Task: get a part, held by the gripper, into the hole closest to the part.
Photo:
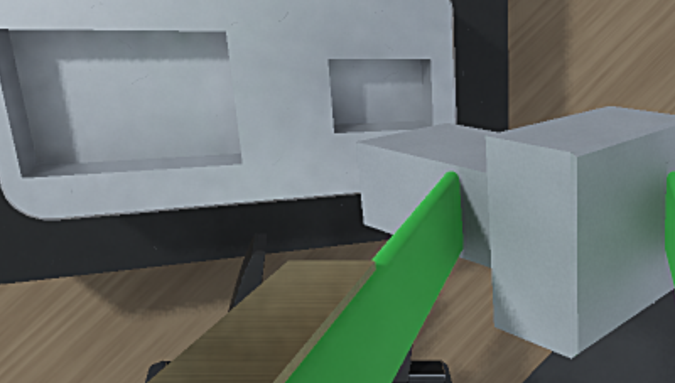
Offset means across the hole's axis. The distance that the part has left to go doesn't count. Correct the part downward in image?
No
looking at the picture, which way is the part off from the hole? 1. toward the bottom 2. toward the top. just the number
1
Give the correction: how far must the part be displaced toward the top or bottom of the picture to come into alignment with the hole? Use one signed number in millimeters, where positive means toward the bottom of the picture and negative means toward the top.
-17.0 mm
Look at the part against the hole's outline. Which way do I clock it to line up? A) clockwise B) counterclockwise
A
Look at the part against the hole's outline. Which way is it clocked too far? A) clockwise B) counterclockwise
B
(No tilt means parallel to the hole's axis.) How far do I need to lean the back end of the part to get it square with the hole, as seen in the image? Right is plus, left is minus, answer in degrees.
-28°
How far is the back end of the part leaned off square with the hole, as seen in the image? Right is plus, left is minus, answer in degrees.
28°
